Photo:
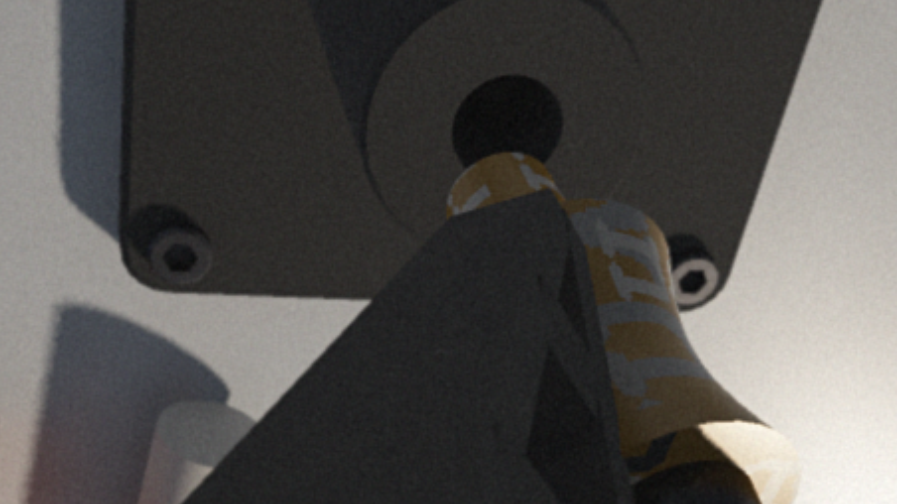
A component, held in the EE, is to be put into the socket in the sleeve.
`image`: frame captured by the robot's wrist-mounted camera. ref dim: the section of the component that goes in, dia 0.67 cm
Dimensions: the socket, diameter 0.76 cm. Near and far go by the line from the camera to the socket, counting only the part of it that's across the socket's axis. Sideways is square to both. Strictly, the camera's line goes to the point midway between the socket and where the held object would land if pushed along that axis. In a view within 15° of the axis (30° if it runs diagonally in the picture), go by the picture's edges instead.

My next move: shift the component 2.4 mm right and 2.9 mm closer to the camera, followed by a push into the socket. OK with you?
Not yet. That move goes the wrong way. Swing the component's back end 11° closer to the camera, pivoting on its tip. Shift the component 2.4 mm right and 2.9 mm farther from the camera. Then slide it straight in.
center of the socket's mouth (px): (507, 129)
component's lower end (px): (497, 197)
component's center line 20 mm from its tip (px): (622, 435)
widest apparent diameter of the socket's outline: 114 px
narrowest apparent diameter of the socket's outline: 100 px
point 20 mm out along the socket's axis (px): (589, 287)
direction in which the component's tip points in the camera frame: [-0.31, -0.75, 0.58]
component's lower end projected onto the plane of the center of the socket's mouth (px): (457, 112)
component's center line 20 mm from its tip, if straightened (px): (589, 391)
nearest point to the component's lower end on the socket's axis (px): (551, 214)
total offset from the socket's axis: 3.7 mm
